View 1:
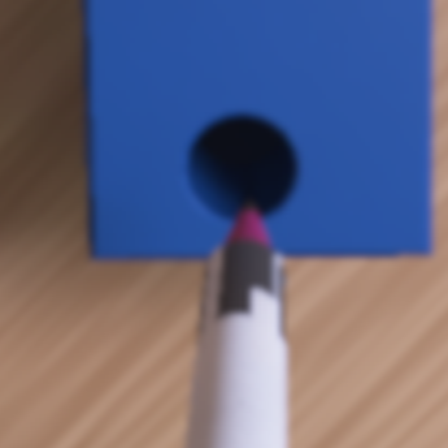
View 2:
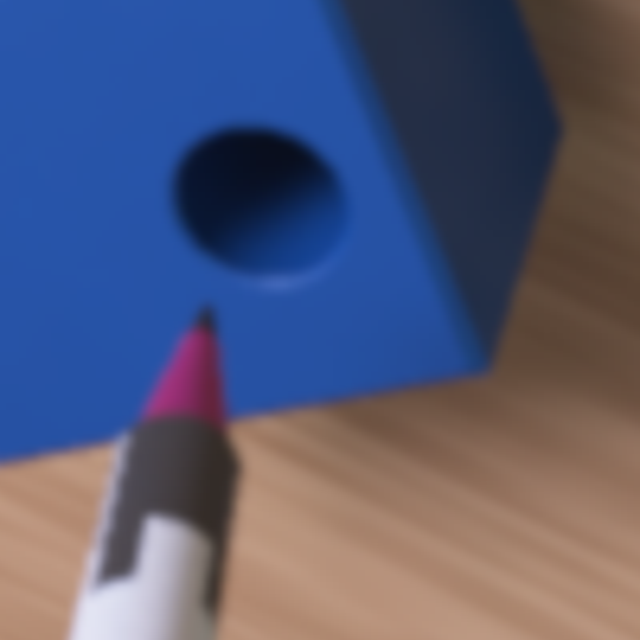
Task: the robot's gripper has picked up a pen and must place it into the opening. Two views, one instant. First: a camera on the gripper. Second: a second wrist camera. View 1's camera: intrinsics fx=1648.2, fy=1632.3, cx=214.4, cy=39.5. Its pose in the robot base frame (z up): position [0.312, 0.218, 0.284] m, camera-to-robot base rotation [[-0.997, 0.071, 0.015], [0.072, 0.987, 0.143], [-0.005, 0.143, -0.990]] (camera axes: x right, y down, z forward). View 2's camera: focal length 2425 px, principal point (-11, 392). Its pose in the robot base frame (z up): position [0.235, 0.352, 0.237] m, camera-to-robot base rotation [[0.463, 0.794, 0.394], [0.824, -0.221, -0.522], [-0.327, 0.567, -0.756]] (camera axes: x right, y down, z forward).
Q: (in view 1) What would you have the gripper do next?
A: Tilt the pen's rear end 2.3 degrees right and 8.9 degrees up in the image, pivoting on its leading end. Then guide it straight in.

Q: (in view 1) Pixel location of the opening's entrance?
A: (240, 169)

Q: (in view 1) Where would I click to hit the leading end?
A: (249, 204)

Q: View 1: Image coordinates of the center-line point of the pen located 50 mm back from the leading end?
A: (237, 407)

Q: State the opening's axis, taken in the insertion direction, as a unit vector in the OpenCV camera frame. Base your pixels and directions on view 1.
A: [0.00, -0.14, 0.99]

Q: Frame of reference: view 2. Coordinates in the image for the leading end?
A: (208, 309)

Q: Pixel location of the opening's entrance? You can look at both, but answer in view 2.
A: (259, 207)

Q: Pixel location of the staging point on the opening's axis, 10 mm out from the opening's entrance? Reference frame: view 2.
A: (229, 270)

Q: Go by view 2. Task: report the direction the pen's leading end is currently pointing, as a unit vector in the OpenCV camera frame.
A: [0.17, -0.57, 0.81]

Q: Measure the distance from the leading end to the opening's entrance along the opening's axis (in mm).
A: 17.4 mm

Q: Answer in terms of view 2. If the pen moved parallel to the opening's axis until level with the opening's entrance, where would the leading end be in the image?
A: (261, 196)

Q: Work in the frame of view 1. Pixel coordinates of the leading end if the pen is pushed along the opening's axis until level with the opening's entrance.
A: (247, 173)
